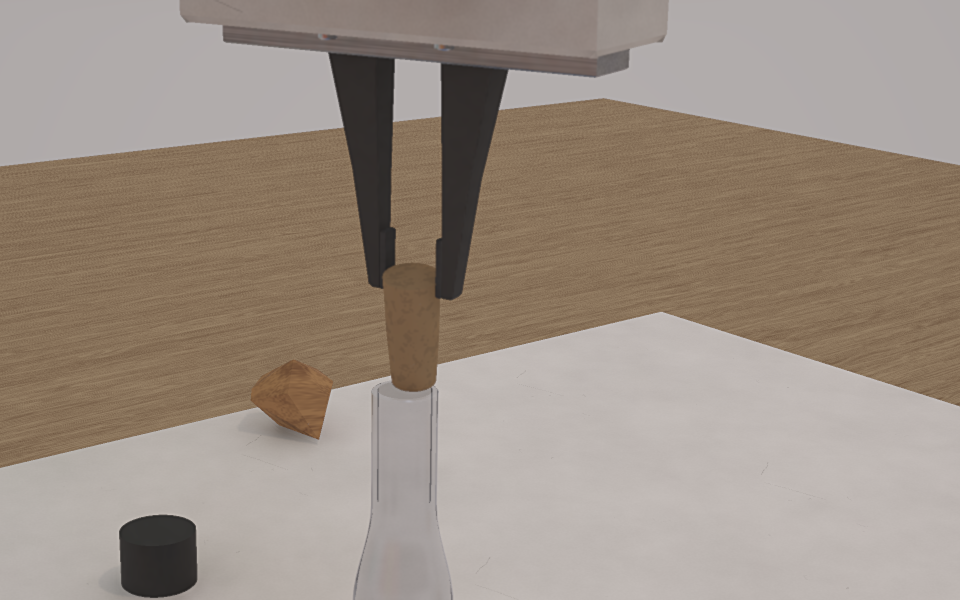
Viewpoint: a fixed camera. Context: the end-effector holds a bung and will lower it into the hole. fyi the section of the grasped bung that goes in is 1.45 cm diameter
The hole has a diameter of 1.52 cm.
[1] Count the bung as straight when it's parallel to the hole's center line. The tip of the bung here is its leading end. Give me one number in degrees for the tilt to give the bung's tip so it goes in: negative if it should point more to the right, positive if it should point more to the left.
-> +2°

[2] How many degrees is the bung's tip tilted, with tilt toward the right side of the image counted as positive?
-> 2°

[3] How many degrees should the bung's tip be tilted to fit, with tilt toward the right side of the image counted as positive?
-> -2°

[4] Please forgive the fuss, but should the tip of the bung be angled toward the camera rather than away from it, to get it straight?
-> Yes

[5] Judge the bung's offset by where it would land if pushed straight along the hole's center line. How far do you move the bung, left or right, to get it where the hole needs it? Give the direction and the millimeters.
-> 2.4 mm left
